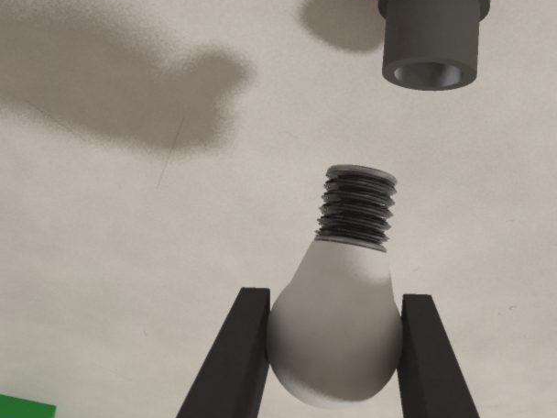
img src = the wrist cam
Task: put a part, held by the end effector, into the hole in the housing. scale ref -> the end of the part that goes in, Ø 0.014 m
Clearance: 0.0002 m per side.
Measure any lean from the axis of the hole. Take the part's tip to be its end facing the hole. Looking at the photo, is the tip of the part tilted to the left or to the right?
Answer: To the right.
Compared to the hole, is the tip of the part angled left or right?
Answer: Right.
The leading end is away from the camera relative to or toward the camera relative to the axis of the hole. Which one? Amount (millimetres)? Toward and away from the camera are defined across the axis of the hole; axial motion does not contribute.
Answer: toward, 9 mm
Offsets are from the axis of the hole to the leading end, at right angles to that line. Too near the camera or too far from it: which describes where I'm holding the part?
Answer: Too near the camera.
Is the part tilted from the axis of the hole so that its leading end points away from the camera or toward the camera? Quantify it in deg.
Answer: away, 4°
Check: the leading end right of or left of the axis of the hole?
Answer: left
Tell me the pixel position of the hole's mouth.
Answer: (428, 75)
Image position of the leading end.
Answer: (362, 174)
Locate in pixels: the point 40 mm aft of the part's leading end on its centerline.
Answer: (323, 399)
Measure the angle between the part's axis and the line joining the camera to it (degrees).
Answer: 77°
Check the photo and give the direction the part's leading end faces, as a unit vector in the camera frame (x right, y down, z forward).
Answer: [0.17, -0.96, 0.23]
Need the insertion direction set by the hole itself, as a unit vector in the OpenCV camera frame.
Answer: [0.08, -0.98, 0.16]
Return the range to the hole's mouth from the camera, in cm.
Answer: 11.0 cm
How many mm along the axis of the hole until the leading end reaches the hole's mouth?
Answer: 23 mm
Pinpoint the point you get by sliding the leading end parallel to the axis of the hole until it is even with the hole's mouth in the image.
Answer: (372, 56)
